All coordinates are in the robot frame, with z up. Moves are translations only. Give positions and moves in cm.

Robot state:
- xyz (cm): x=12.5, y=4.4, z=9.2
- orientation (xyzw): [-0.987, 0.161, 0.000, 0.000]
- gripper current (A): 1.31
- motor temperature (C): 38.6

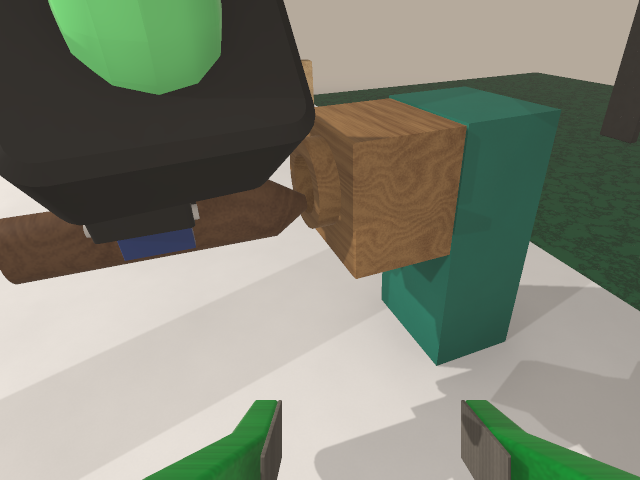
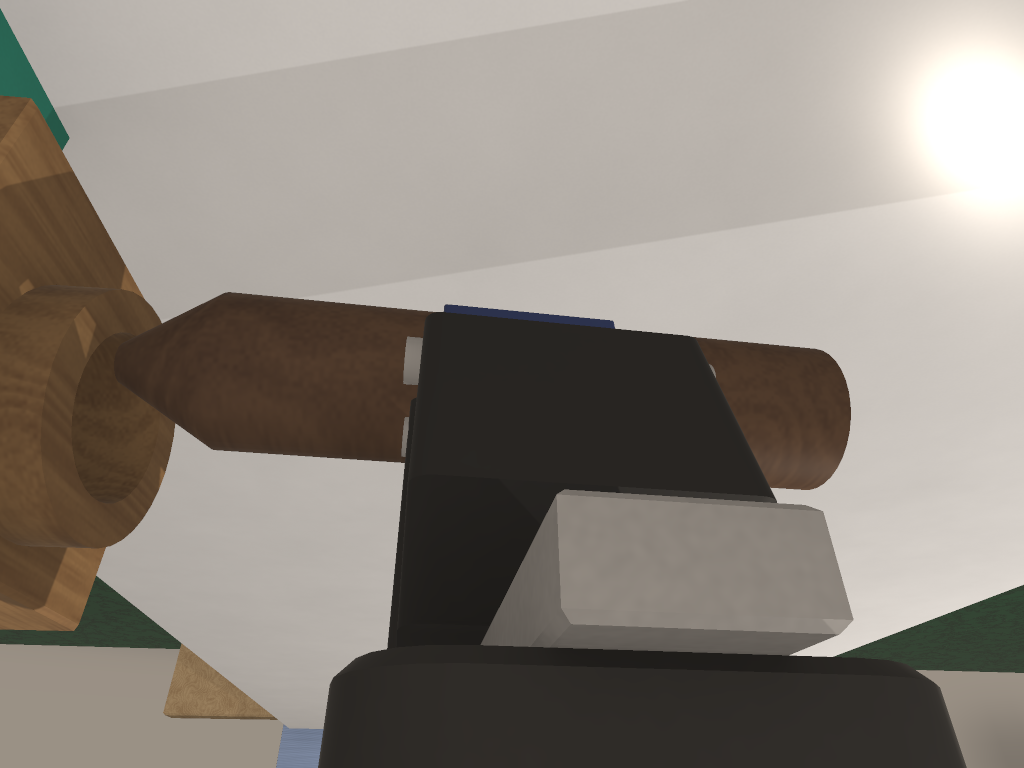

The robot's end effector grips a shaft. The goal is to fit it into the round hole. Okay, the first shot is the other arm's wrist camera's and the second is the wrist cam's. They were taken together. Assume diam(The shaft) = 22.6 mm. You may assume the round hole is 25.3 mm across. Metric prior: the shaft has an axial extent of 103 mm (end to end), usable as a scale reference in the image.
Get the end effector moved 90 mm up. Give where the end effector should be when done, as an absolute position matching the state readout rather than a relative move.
x=12.5, y=4.4, z=18.2
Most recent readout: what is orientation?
[-0.987, 0.161, 0.000, 0.000]
